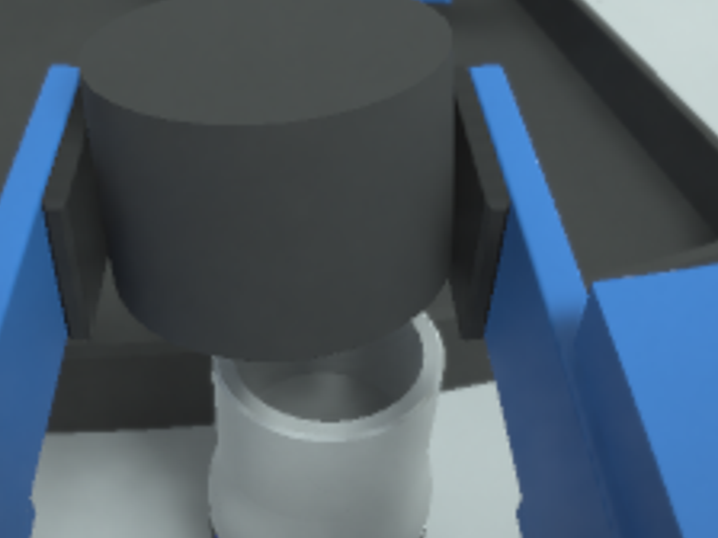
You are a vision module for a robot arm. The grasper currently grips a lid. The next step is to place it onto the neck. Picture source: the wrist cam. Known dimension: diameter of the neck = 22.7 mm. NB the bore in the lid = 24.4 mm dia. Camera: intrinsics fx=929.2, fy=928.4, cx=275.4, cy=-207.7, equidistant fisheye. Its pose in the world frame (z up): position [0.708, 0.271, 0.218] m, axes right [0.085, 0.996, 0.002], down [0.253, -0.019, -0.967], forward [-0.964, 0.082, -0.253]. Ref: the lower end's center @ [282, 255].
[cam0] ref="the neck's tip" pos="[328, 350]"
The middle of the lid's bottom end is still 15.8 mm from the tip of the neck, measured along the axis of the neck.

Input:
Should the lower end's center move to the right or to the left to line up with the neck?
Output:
right
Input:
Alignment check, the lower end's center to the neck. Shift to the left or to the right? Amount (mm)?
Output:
right, 4.5 mm
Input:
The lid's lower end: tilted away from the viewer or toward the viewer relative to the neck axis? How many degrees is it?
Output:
toward, 8°
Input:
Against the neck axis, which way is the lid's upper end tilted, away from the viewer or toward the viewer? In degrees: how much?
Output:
away, 8°
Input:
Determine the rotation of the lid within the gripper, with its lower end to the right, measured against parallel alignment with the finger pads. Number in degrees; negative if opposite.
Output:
4
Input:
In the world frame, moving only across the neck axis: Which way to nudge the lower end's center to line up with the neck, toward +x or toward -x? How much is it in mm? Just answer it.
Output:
-x, 2.1 mm
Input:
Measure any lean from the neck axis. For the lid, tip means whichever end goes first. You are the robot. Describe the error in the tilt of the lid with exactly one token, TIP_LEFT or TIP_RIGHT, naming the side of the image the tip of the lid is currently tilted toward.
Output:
TIP_RIGHT
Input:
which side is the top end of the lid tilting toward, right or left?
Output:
left
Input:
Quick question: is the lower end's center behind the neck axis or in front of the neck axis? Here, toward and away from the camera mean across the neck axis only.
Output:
in front
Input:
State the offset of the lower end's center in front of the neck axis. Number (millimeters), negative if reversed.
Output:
2.7
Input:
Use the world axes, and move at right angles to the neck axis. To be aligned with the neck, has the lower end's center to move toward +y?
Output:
yes
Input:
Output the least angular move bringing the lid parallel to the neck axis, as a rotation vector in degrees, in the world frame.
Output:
[-3, 8, 0]
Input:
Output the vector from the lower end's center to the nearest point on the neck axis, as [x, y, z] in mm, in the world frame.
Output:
[-2.1, 4.8, 0.0]
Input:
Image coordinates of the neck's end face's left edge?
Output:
[217, 345]
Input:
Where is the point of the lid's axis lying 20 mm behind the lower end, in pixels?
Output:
[265, 47]
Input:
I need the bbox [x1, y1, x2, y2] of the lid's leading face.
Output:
[114, 173, 452, 363]
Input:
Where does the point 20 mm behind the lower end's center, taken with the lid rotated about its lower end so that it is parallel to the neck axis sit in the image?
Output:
[284, 63]
